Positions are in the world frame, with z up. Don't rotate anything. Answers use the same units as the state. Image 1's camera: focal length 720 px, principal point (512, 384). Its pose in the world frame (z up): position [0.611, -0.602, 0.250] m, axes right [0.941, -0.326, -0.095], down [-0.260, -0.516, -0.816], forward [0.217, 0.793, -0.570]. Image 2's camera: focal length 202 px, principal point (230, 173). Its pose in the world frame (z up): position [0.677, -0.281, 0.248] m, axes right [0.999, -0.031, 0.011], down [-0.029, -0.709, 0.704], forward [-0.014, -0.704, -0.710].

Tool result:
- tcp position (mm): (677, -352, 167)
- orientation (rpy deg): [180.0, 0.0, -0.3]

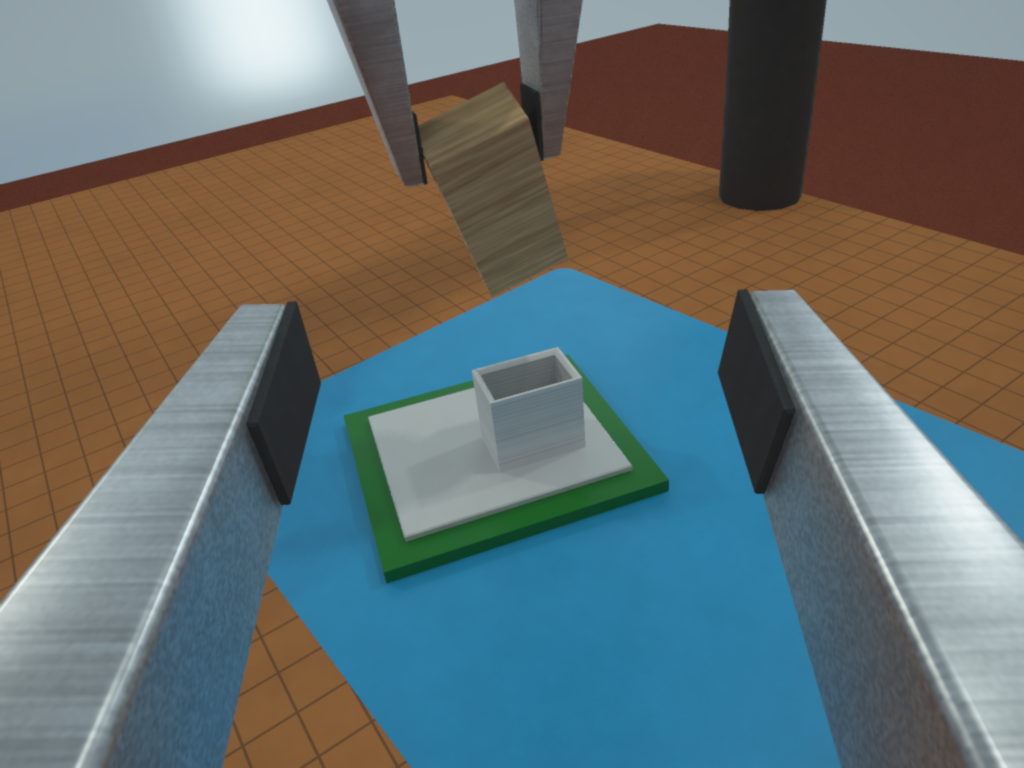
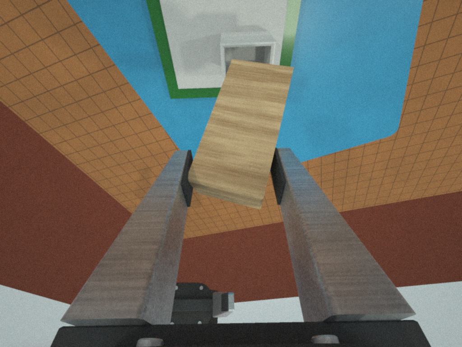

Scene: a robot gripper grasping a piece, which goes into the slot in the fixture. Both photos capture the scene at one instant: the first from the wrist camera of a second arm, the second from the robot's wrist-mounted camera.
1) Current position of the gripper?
(677, -352, 167)
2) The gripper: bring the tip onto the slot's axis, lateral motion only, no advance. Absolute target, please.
(672, -359, 167)
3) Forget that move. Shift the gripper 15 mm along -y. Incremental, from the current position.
(0, -15, 0)
